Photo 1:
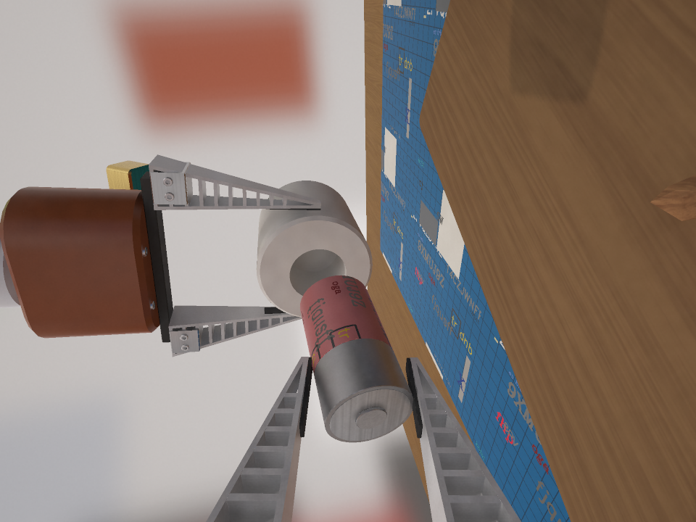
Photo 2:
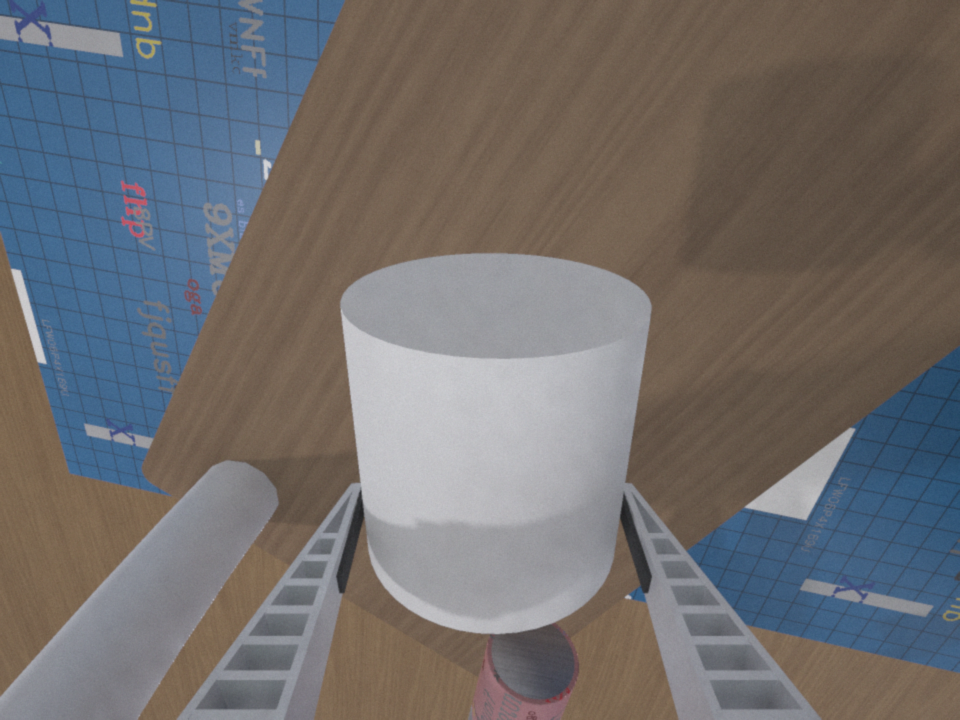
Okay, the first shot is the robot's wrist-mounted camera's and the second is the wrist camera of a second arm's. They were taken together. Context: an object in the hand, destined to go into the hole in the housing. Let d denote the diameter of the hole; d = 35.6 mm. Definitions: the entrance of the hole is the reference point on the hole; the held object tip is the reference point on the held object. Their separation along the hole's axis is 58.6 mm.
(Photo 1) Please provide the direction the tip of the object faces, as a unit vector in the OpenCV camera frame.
[-0.24, -0.58, 0.78]
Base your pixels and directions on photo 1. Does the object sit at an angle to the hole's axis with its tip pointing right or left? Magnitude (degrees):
Left, 2°
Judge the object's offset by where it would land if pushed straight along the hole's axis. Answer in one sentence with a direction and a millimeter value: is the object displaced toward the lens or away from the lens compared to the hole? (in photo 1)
It is displaced 17.1 mm toward the lens.
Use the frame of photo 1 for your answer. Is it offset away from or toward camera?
Toward
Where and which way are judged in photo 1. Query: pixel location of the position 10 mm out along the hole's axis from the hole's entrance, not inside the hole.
(320, 282)
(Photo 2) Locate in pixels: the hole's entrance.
(483, 528)
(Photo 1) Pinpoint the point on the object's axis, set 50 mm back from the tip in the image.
(362, 390)
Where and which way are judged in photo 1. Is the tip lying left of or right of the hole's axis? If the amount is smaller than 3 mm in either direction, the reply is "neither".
Right
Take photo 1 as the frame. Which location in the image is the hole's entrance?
(318, 274)
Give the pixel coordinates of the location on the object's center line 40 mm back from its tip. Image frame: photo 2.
(513, 714)
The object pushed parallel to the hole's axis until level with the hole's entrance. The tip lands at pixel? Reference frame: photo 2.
(542, 528)
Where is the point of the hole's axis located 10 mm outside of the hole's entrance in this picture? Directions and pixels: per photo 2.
(483, 552)
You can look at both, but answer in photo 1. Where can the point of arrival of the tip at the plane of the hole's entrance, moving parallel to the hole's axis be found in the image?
(320, 249)
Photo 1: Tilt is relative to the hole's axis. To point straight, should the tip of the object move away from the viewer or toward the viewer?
away
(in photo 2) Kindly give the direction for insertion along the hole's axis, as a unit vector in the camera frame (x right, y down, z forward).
[0.00, -0.90, -0.44]
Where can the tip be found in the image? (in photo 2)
(533, 655)
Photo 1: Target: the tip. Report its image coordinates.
(334, 302)
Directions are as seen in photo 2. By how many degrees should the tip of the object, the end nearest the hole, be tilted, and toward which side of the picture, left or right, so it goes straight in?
8° to the left
